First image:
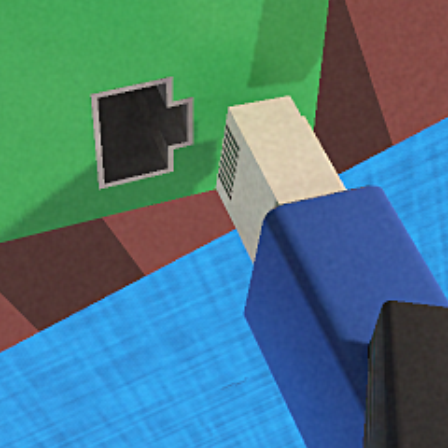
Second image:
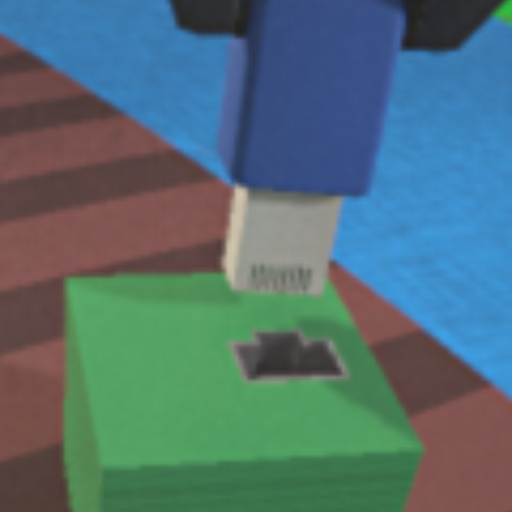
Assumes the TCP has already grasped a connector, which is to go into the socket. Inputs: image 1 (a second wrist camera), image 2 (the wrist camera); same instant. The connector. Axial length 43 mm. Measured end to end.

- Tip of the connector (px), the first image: [250, 141]
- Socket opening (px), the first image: [134, 134]
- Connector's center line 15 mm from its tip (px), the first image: [308, 250]
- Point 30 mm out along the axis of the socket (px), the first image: [238, 363]
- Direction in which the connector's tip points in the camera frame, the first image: [-0.38, -0.79, 0.49]
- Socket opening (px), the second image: [288, 359]
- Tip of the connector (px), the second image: [272, 281]
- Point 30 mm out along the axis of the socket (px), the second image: [326, 127]
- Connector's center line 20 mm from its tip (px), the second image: [298, 134]
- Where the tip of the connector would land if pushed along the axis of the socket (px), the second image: [267, 309]
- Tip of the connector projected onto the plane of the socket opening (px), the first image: [235, 113]
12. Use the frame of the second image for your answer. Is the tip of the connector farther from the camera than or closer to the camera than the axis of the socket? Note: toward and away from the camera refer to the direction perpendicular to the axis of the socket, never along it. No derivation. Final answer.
Farther
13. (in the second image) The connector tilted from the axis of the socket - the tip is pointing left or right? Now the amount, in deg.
2° left
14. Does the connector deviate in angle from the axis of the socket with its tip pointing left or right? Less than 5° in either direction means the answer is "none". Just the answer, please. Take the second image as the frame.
none
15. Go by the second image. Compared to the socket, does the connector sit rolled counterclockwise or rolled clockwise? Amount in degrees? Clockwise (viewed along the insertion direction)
4° clockwise
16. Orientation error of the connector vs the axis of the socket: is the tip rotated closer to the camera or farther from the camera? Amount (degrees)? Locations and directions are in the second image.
2° closer
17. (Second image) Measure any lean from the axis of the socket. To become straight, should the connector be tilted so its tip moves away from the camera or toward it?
It should be tilted so its tip moves away from the camera.
